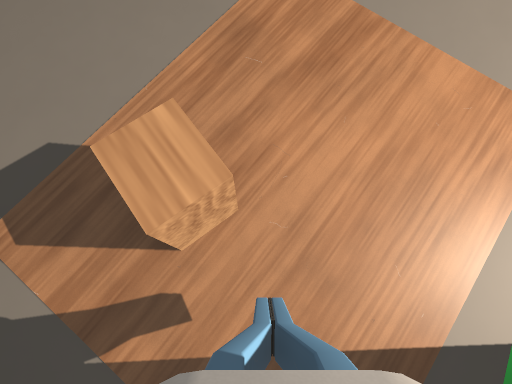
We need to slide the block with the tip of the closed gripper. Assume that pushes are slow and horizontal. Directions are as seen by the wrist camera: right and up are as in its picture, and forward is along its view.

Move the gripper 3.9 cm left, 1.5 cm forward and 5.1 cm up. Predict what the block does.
It slides along with almost no turn.

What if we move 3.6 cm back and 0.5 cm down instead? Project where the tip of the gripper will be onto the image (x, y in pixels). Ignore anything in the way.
(273, 367)

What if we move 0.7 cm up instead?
(269, 300)
